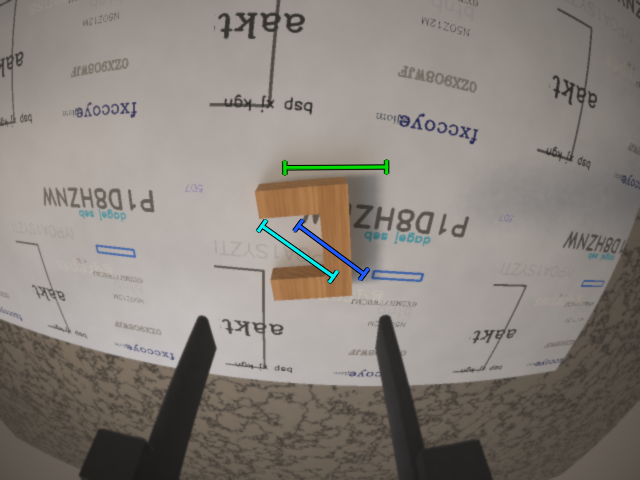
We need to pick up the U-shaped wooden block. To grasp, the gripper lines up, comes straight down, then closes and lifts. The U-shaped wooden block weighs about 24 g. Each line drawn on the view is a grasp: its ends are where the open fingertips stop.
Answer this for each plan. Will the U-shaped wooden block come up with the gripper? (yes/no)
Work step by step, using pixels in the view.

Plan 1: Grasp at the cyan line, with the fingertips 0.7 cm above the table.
Open fingertips: (262, 225) and (333, 276)
Way in: a finger hits the U-shaped wooden block at (327, 292).
Answer: no
